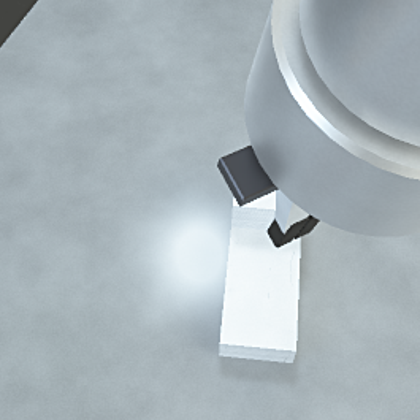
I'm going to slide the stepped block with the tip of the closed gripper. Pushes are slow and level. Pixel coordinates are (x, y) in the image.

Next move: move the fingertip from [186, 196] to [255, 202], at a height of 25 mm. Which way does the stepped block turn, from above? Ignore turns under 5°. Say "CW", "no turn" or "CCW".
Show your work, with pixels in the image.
In the image, it goes mostly right.
The center of mass is at [264, 253]. Projected to the push's height, it's at [265, 243].
The push's line passes above the center of mass.
Pushing right, above the center of mass, turns it clockwise.
Answer: CW
